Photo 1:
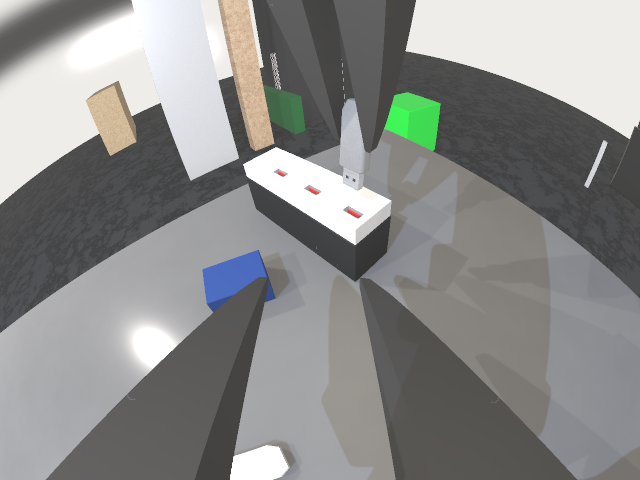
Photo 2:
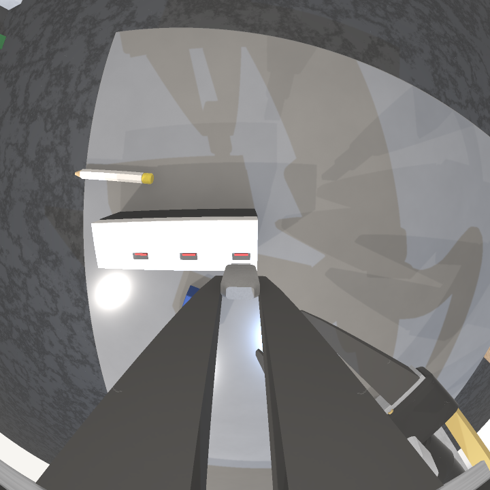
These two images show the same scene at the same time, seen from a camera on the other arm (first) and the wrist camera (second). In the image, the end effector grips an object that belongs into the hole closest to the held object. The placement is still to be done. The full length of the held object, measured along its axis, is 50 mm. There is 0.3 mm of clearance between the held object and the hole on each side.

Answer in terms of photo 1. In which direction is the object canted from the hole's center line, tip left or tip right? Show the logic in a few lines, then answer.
Tip at [352, 186]
30 mm back along its center line: [356, 137]
If it were straight, that would be at [350, 139]
The difference has a component of 5.5 px right
At about 1.9 px/mm, that's 5.5 / 1.9 = 2.9 mm
Its rear end leans asin(2.9 / 30) = 6° that way, so its tip points left
Answer: Left
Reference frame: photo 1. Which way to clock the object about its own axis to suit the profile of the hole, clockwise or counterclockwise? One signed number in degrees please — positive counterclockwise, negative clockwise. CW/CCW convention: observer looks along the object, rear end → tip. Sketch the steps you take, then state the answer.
Across its tip, its midline runs from [344, 182] to [360, 190]
Matched to the hole, that would run from [344, 182] to [360, 189]
So it's rolled about 1° clockwise
Answer: 1
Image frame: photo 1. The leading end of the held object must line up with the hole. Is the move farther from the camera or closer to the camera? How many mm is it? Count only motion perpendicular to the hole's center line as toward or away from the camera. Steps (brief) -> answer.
Photo 1: tip at [352, 186], hole at [353, 212]
Photo 2: tip at [240, 266], hole at [241, 256]
Let g be the gap along the axis, d the offset away from photo 1's camera, and s the offset to the right in photo 1
s ≈ 0.0 mm
In photo 1 it looks 15.3 mm out along the axis: 0.76 g + 0.65 d = 15.3
In photo 2 it looks 6.3 mm out along the axis: 0.33 g - 0.7 d - 0.64 s = 6.3
Solving: g = 19.8 mm, d = 0.3 mm
Answer: 0.3 mm closer
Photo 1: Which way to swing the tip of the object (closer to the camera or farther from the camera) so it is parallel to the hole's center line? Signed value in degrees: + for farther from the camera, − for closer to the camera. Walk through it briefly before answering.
Tip at [352, 186]
30 mm back along its center line: [356, 137]
If it were straight, that would be at [350, 139]
The difference has a component of 2.7 px farther from the camera
At about 0.81 px/mm, that's 2.7 / 0.81 = 3.3 mm
Its rear end leans asin(3.3 / 30) = 6° that way, so its tip points closer to the camera
Answer: 6
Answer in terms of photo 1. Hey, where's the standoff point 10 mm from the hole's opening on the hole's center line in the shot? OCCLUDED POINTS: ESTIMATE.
[352, 199]
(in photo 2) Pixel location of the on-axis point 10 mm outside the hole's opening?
[241, 261]
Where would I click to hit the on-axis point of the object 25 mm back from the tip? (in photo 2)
[240, 277]
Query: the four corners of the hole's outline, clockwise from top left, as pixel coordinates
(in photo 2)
[232, 253], [250, 252], [250, 259], [232, 259]
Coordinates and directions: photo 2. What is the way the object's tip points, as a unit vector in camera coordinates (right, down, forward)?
[-0.01, -0.13, 0.99]
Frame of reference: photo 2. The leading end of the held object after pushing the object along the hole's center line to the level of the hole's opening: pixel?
[240, 256]
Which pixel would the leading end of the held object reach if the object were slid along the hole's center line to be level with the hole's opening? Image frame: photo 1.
[352, 212]
